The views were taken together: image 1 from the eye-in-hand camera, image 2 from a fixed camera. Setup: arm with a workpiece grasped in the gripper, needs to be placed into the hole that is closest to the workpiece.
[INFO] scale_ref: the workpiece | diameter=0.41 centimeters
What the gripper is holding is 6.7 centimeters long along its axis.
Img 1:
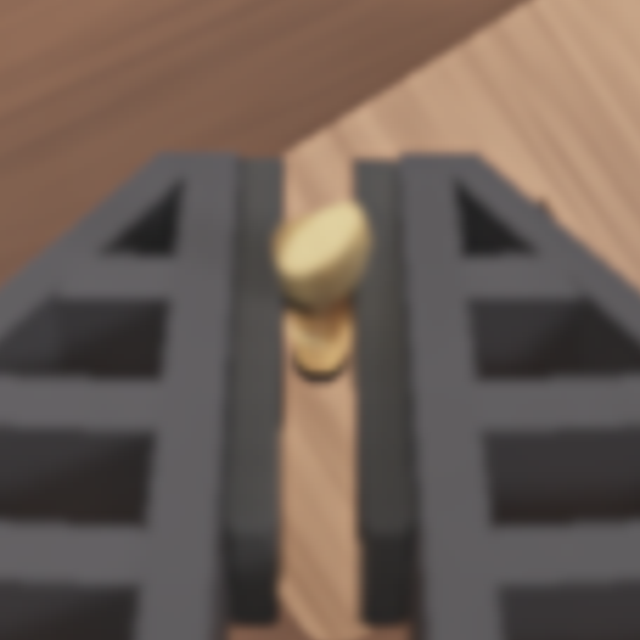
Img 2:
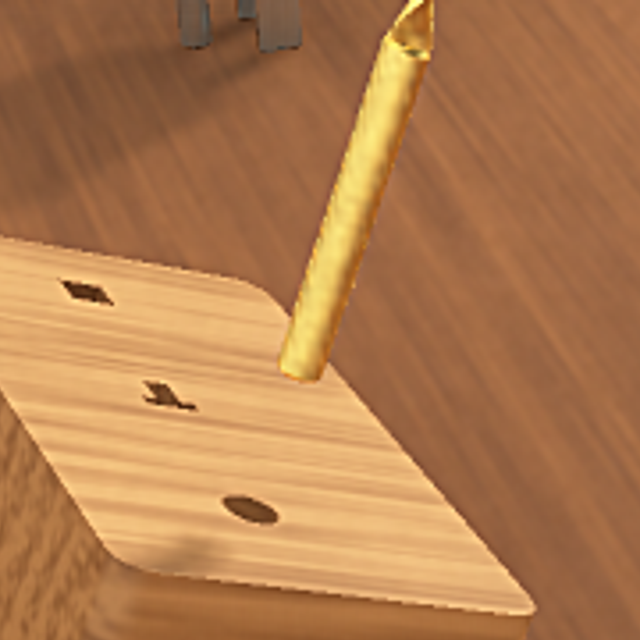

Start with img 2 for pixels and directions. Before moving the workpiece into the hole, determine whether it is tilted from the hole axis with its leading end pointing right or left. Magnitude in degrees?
0 degrees

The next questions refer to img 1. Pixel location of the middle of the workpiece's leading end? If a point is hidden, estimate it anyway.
(319, 348)

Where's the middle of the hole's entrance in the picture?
(319, 356)

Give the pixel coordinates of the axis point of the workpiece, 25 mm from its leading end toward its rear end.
(320, 323)

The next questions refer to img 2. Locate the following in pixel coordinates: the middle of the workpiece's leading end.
(297, 374)

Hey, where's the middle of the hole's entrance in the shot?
(250, 509)

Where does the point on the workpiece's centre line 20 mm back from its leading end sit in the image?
(369, 160)

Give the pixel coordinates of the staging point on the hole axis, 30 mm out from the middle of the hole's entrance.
(355, 197)

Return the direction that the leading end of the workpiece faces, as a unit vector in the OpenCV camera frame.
[-0.35, 0.83, 0.43]

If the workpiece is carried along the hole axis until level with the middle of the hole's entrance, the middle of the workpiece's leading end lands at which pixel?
(252, 510)

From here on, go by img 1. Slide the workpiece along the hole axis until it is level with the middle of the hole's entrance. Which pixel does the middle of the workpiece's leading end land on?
(319, 358)
